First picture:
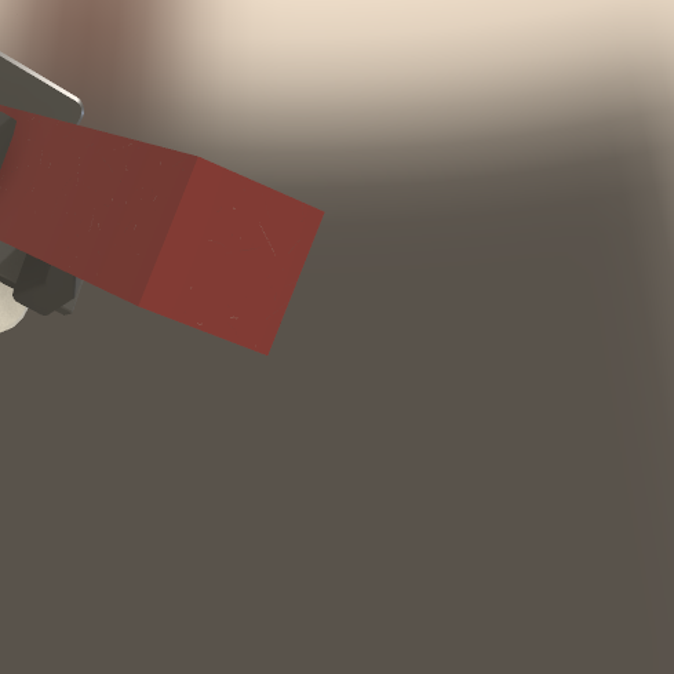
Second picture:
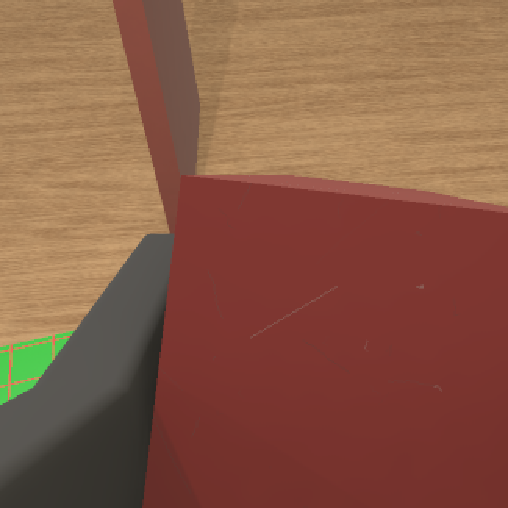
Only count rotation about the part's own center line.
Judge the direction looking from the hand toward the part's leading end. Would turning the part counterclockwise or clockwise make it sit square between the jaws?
counterclockwise
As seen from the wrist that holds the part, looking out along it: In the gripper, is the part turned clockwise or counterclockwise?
clockwise
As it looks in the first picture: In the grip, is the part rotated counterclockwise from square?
yes
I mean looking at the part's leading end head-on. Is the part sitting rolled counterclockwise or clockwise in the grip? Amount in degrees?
counterclockwise, 7°
